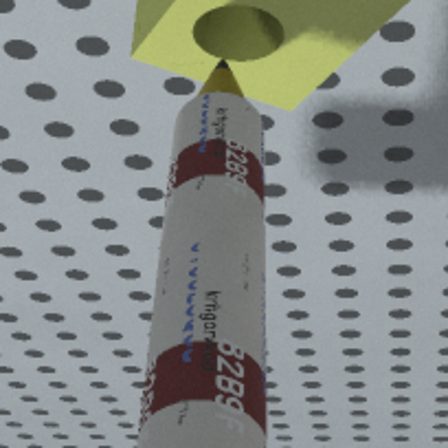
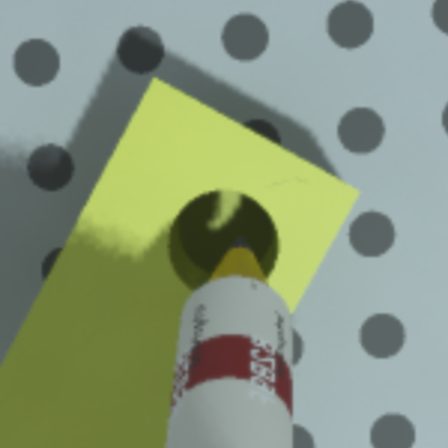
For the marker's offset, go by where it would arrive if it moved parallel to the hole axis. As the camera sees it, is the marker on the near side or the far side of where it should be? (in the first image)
the far side
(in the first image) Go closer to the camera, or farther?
Closer.
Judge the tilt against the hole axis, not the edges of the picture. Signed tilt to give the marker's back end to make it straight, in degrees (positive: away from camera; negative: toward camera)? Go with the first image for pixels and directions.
+25°
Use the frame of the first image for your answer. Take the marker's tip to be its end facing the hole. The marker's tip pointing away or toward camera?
away
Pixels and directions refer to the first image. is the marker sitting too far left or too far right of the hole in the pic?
too far left
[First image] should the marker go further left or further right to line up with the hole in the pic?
further right
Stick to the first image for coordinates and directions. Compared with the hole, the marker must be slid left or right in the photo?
Right
